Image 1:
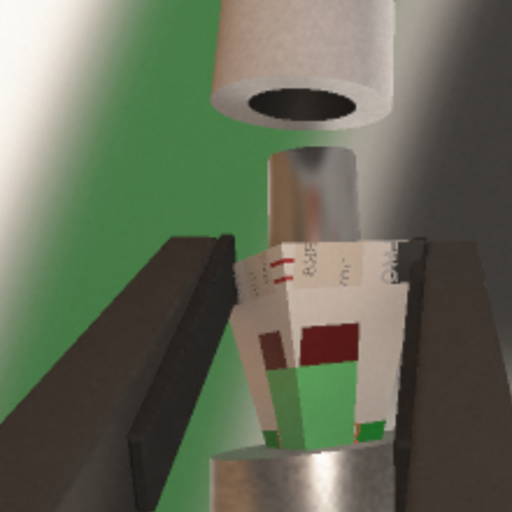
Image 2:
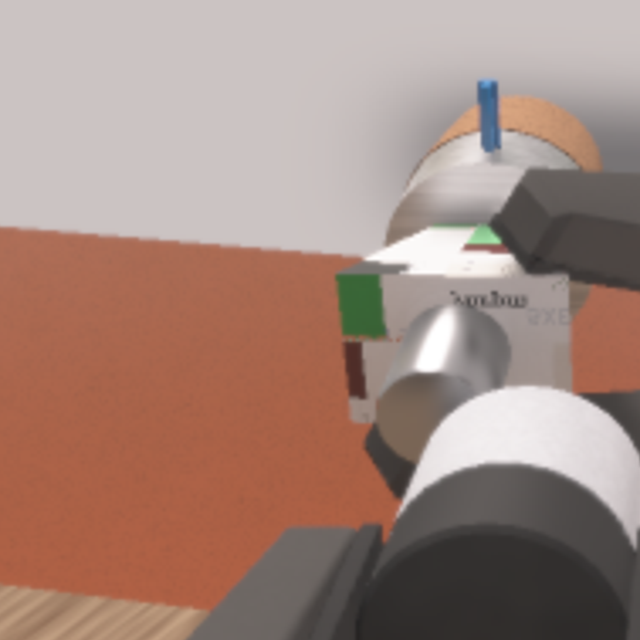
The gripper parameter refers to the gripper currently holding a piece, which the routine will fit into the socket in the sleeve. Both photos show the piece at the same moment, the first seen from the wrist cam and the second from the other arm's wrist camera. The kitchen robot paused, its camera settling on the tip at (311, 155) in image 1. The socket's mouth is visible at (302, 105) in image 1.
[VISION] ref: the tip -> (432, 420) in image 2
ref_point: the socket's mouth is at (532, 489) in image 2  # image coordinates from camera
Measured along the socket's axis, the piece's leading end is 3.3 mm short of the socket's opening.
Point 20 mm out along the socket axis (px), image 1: (291, 272)
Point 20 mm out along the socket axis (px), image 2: (556, 394)
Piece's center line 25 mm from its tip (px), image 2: (476, 297)
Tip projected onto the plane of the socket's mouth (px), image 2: (425, 436)
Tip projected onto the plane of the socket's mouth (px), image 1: (313, 131)

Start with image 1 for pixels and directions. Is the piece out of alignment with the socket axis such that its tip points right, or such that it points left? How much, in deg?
6° left

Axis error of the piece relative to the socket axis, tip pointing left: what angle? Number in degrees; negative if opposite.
6

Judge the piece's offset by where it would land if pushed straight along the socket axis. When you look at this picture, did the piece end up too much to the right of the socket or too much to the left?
right

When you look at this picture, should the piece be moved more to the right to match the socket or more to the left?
left

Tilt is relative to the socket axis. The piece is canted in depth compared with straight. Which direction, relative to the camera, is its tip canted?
Toward the camera

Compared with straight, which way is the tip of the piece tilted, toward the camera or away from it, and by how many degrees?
Toward the camera, 2°

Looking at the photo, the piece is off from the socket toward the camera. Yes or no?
No

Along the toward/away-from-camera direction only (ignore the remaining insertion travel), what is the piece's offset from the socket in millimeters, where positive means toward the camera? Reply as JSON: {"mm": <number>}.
{"mm": -12}
